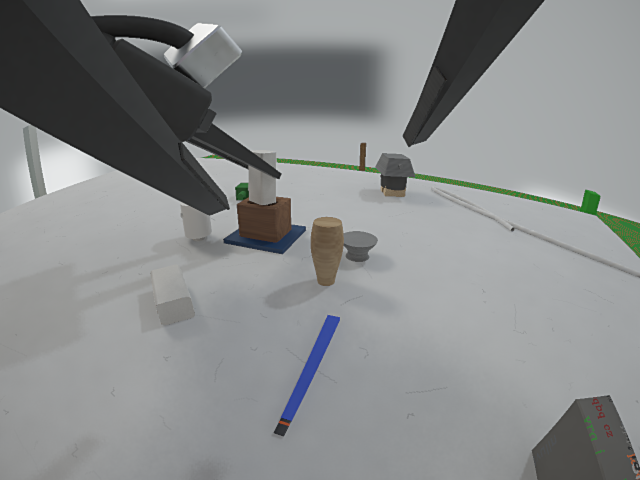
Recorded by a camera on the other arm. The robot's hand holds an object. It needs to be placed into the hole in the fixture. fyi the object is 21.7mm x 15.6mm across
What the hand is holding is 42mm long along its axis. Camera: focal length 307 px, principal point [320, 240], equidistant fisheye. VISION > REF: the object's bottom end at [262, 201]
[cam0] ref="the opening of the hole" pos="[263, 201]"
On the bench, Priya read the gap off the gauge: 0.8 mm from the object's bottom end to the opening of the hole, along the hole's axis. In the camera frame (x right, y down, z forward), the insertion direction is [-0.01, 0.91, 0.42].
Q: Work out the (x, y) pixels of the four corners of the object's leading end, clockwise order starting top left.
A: [247, 200], [262, 197], [277, 202], [262, 205]
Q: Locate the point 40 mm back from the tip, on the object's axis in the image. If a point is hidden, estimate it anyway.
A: [262, 154]
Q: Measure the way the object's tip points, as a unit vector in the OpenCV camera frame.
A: [-0.04, 0.92, 0.39]
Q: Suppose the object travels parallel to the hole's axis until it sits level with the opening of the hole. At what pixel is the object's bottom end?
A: [262, 202]
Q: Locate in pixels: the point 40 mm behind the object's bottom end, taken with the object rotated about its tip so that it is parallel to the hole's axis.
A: [260, 154]
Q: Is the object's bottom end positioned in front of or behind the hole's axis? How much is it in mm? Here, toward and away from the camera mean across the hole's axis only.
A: Hard to tell from this view: somewhere between 8.0 mm in front and 5.0 mm behind. A closer look or another angle would help.
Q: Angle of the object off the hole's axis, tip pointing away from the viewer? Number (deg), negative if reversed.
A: -2
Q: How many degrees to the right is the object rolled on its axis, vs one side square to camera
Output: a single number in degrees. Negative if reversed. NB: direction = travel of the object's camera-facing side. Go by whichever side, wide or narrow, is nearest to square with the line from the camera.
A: 34
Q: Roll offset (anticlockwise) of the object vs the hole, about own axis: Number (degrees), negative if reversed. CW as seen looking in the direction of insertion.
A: -26
